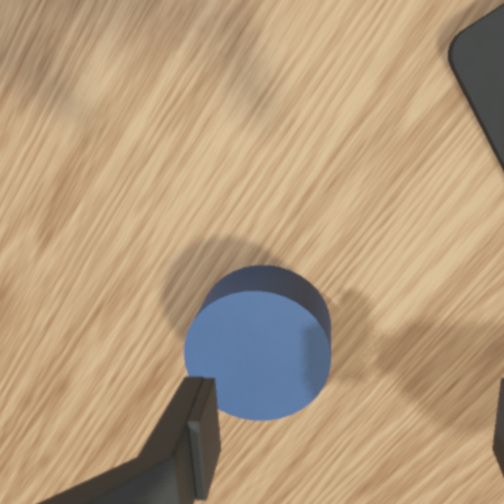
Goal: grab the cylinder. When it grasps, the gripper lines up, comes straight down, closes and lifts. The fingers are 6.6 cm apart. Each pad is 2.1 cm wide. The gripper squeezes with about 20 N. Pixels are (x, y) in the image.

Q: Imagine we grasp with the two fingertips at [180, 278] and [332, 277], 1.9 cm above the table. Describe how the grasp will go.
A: It slips out as the fingers close.
